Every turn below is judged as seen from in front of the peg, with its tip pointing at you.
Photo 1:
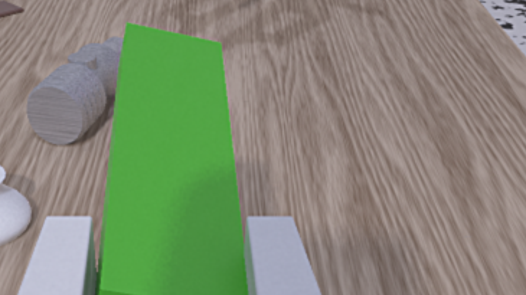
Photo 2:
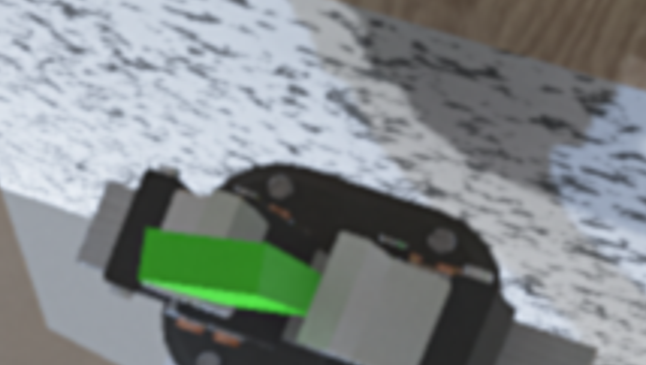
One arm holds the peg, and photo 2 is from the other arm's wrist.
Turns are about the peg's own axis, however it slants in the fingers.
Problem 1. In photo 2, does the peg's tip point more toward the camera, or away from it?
toward

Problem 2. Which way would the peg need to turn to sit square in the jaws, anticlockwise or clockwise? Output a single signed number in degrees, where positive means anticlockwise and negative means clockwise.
-12.3
